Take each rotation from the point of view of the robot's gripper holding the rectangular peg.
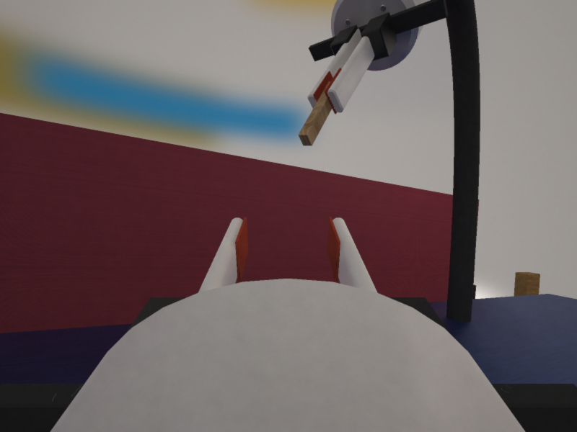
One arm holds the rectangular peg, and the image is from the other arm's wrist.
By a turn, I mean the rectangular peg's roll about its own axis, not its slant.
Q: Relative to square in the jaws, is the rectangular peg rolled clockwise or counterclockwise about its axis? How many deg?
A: counterclockwise, 9°
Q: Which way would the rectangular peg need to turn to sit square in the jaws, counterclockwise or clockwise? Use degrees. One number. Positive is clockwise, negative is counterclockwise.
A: 9
